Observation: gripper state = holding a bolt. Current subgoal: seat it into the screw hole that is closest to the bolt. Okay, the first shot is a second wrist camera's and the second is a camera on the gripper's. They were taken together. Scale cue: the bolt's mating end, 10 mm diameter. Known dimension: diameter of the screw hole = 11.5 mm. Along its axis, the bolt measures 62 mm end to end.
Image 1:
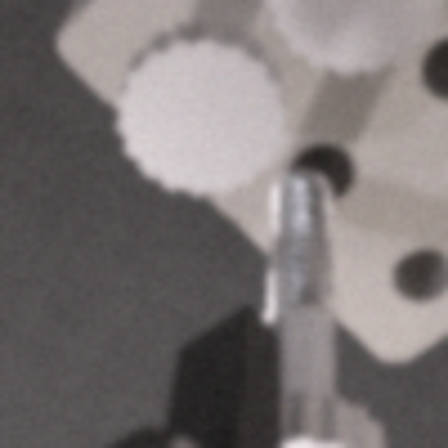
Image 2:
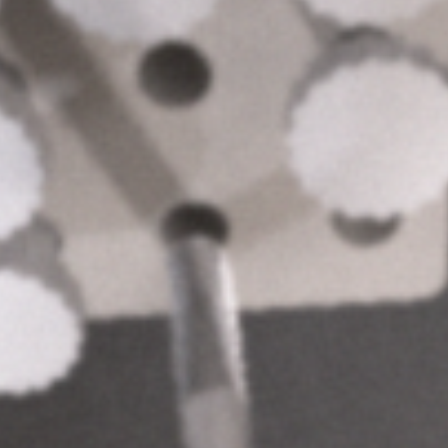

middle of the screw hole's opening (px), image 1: (322, 173)
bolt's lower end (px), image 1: (302, 192)
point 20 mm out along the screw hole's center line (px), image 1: (329, 233)
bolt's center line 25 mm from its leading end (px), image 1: (300, 296)
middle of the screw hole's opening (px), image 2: (195, 229)
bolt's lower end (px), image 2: (195, 257)
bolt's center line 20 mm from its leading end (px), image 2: (206, 349)
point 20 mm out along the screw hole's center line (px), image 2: (189, 305)
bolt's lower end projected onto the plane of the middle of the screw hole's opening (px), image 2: (196, 250)
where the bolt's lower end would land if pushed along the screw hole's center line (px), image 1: (302, 187)
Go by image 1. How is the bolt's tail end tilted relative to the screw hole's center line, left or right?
left
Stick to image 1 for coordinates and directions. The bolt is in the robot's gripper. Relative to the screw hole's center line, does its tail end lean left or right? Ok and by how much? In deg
4° left
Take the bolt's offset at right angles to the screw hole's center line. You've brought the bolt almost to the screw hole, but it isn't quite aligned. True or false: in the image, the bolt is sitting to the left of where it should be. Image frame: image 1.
True
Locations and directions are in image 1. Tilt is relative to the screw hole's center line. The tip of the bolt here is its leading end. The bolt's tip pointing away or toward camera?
toward
